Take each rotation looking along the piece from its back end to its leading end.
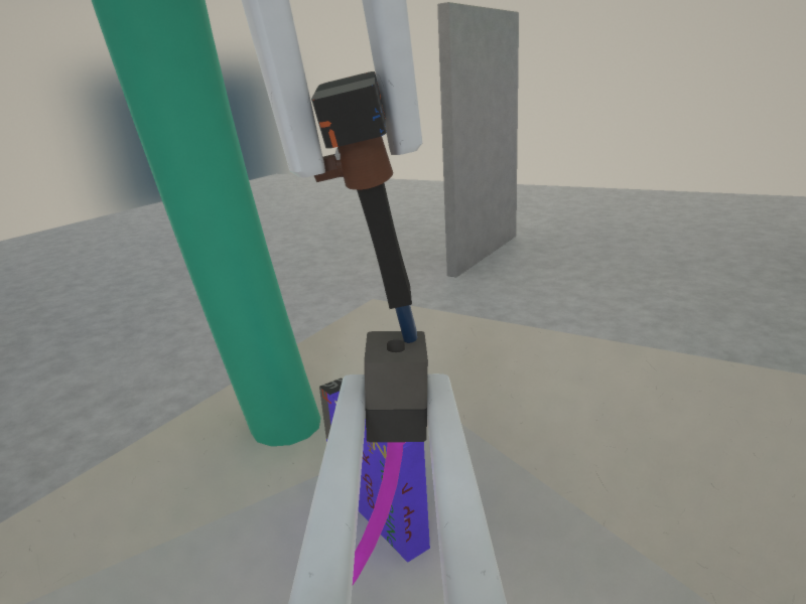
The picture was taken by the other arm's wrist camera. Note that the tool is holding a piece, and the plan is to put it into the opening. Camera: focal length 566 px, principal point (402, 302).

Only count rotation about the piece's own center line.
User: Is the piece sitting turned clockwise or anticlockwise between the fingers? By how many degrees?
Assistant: 26 degrees clockwise
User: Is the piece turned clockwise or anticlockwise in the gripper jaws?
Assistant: clockwise
